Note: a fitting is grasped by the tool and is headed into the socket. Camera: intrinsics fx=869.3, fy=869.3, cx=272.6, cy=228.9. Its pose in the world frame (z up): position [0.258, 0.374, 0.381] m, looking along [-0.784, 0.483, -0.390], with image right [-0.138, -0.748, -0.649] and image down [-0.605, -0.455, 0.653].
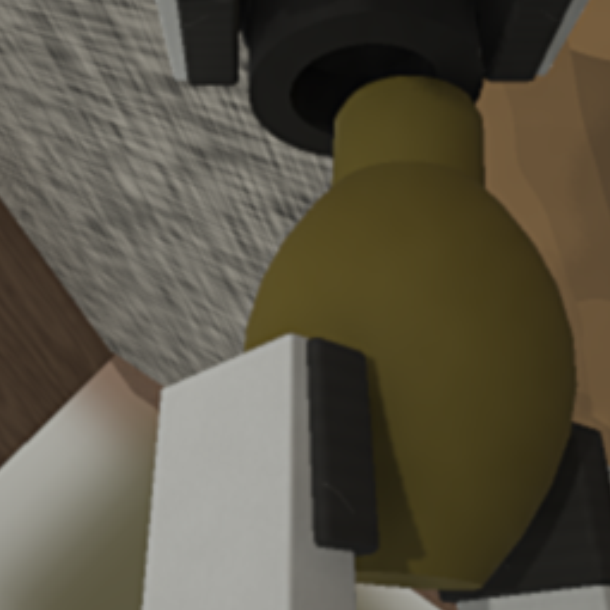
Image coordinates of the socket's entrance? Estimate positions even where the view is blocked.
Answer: (365, 93)

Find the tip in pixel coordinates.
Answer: (408, 115)

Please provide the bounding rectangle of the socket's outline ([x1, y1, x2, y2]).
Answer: [289, 43, 440, 137]

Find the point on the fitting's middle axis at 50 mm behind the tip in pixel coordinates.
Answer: (403, 450)

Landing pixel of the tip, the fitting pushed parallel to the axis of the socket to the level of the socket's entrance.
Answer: (407, 109)

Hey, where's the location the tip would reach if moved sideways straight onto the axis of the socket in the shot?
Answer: (365, 100)

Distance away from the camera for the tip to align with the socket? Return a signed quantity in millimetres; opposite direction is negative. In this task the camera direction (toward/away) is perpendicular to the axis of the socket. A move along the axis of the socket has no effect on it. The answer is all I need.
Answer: -5.0

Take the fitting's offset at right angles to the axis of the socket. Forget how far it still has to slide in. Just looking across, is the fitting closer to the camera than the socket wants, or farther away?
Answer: farther away

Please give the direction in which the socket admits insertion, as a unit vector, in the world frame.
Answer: [0.15, 0.64, -0.75]

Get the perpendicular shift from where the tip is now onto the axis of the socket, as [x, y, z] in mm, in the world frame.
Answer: [4.8, 4.3, 4.6]

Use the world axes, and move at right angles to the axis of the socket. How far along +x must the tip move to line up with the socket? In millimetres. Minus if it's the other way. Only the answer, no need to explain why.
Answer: +4.8

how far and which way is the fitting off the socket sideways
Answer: 6.1 mm right

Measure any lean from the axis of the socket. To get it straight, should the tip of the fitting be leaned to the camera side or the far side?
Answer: Lean it 1.6° to the far side.

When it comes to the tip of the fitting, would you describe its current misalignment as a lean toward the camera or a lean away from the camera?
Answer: Toward

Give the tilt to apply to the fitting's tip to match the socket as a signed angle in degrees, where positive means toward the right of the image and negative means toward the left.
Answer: -5.9°

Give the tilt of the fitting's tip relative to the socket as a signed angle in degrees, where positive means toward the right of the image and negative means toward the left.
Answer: +5.9°

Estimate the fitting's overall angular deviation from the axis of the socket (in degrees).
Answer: 6.1°
